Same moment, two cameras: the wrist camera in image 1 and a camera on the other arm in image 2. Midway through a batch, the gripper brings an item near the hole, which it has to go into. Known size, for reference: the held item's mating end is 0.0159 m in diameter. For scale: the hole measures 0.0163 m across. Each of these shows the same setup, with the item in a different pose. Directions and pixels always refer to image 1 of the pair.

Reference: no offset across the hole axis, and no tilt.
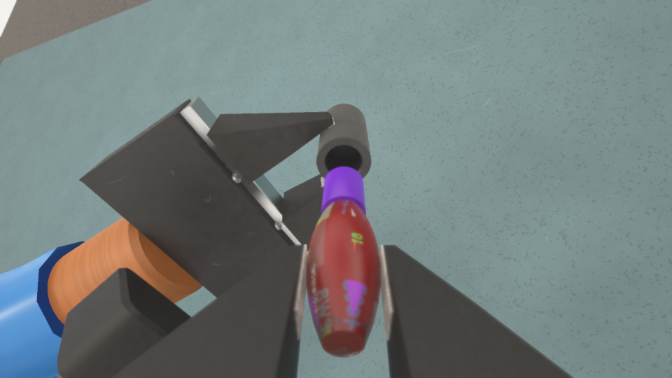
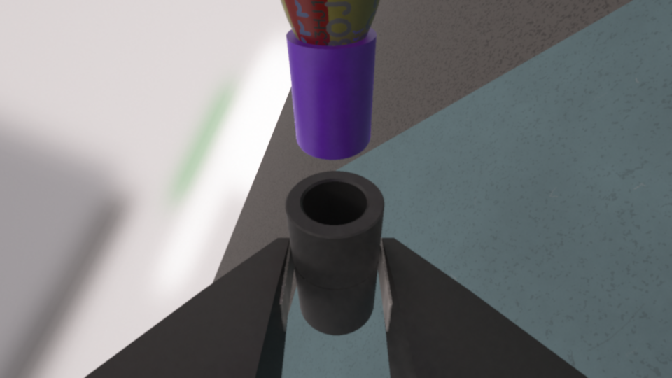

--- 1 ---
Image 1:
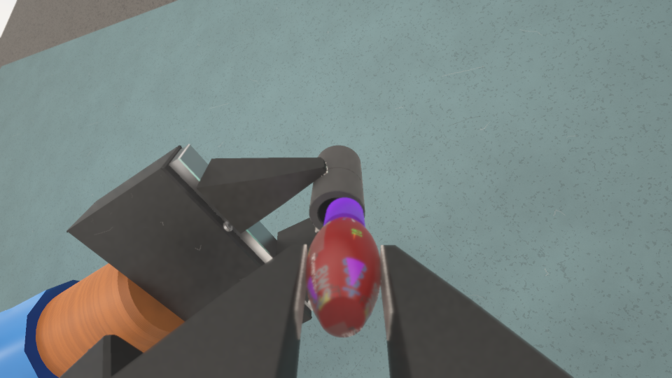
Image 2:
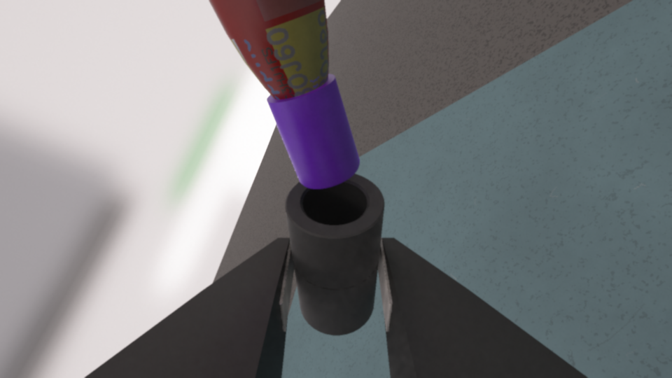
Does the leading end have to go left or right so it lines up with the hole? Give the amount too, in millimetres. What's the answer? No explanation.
Left, 3.4 mm
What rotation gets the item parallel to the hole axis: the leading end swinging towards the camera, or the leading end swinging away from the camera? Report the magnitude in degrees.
Towards, 18°

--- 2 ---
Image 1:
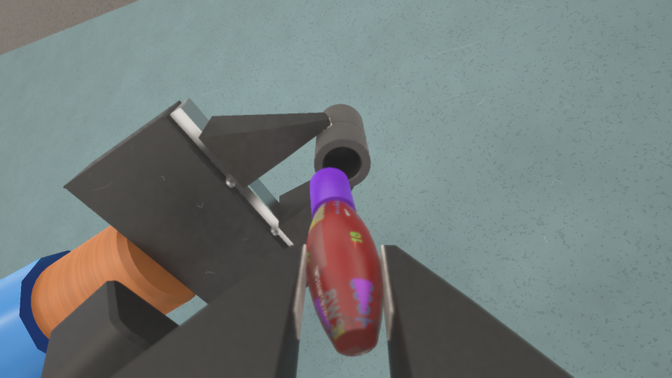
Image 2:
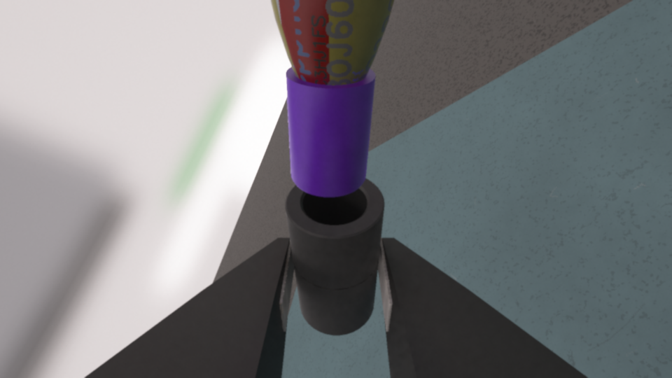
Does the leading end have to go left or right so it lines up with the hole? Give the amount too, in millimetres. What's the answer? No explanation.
Right, 5.7 mm
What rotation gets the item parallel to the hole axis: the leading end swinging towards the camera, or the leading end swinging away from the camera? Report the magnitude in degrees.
0°

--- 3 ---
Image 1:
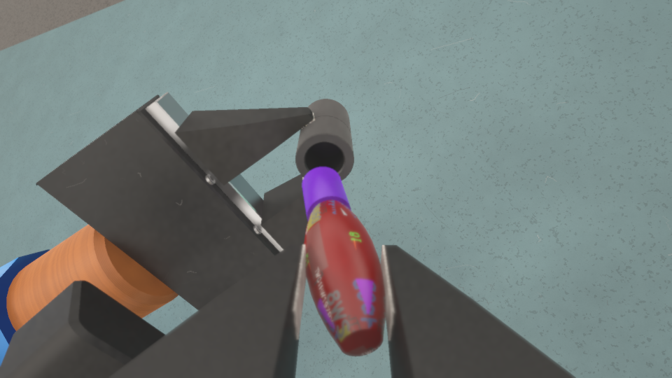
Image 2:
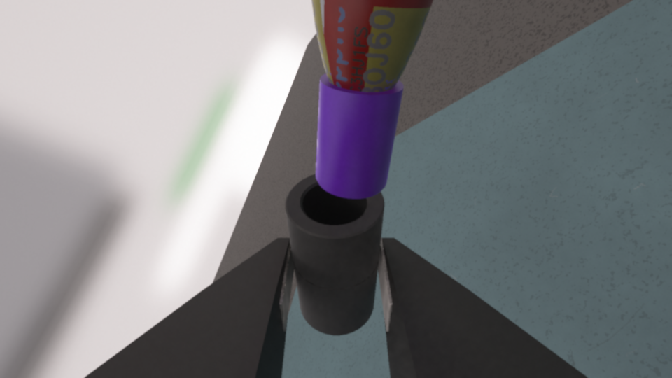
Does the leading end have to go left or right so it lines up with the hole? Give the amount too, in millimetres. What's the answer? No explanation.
Right, 1.0 mm
